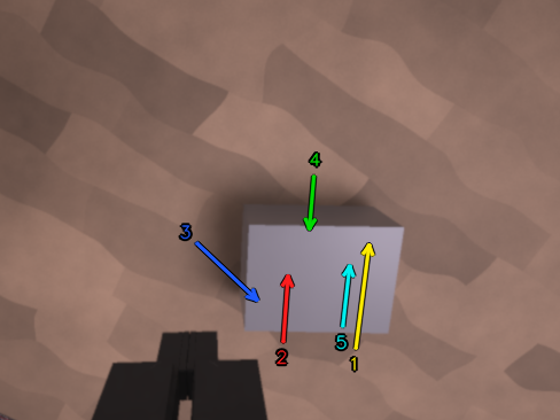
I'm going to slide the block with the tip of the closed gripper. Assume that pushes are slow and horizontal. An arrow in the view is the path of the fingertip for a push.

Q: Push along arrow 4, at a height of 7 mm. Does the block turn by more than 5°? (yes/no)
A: no
